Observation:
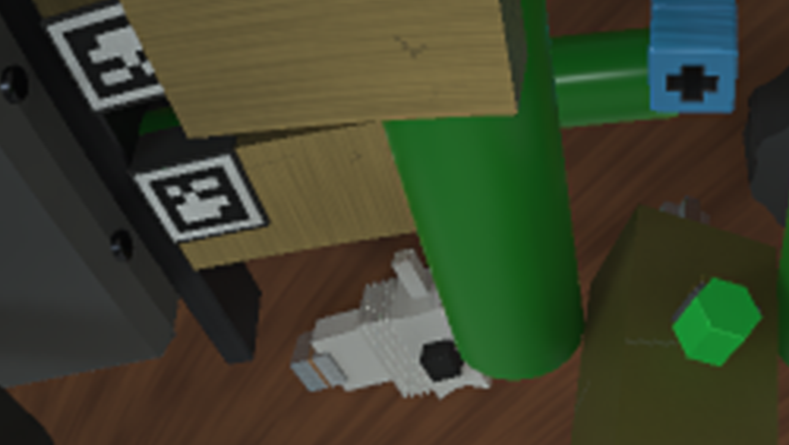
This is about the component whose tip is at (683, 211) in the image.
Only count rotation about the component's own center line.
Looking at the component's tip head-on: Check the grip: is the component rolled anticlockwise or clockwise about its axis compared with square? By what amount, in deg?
anticlockwise, 23°

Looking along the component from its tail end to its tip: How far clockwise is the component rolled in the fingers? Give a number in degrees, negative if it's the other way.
23

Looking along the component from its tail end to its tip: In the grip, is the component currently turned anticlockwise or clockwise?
clockwise
